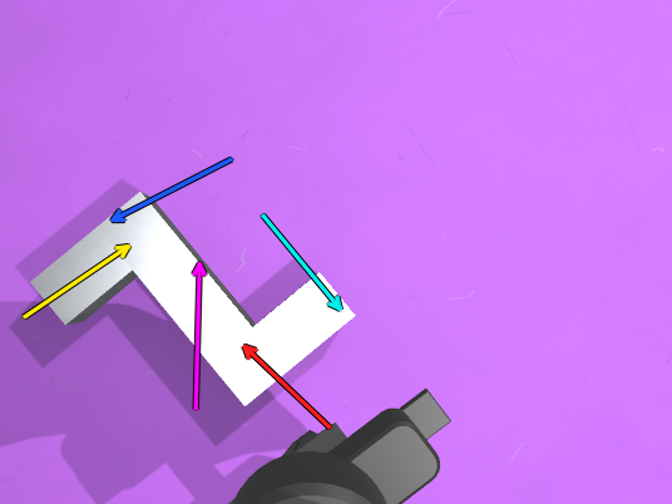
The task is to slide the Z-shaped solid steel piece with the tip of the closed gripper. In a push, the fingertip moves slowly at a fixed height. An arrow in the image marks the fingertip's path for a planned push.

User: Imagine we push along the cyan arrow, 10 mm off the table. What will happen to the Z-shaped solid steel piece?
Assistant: It slides, and turns clockwise by about 15° (seen from above).

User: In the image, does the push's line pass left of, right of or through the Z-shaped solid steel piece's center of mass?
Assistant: Right of it

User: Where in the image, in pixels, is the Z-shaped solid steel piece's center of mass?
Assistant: (196, 298)

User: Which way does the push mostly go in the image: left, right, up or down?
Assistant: down

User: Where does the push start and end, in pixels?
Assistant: From (263, 215) to (339, 308)
